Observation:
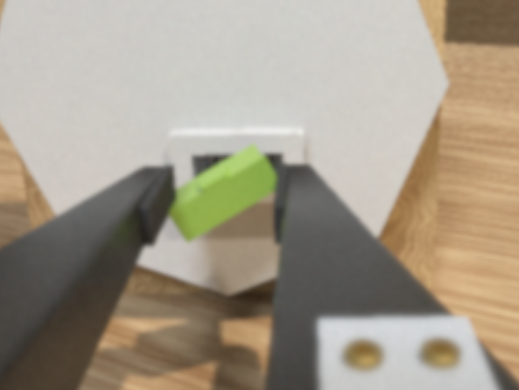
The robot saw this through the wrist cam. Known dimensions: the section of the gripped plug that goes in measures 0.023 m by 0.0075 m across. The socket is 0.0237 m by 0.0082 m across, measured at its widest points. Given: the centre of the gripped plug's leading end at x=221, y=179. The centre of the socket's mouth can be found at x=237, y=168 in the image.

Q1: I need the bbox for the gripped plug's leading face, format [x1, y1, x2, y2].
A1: [172, 142, 269, 215]

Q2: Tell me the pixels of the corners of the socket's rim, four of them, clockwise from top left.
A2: x=191, y=154, x=282, y=153, x=283, y=182, x=193, y=184

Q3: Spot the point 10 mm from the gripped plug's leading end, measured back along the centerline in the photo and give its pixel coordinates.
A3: x=223, y=189

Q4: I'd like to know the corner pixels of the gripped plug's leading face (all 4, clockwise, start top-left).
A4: x=172, y=190, x=254, y=142, x=269, y=168, x=189, y=215

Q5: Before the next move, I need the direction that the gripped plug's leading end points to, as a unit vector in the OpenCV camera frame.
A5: [-0.18, -0.21, 0.96]

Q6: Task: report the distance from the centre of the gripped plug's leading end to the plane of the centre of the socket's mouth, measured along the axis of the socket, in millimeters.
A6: 10.2

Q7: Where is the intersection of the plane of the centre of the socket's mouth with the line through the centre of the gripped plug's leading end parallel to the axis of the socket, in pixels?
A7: x=226, y=166

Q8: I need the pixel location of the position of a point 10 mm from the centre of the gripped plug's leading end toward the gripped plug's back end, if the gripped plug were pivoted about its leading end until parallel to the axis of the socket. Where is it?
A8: x=216, y=193

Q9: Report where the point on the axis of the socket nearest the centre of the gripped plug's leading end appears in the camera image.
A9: x=233, y=182

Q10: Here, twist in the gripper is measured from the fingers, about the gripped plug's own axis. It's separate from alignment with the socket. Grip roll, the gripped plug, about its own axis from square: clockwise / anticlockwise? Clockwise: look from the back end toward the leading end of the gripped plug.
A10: Anticlockwise

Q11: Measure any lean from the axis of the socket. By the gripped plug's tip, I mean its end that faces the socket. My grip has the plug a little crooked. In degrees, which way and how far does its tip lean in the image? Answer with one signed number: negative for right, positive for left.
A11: 7°

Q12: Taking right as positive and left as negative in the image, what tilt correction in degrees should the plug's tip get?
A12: 7°

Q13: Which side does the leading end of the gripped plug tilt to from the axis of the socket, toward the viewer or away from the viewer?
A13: Away

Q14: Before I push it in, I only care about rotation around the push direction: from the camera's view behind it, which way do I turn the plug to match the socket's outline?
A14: Clockwise

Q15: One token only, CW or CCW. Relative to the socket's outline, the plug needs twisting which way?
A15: CW
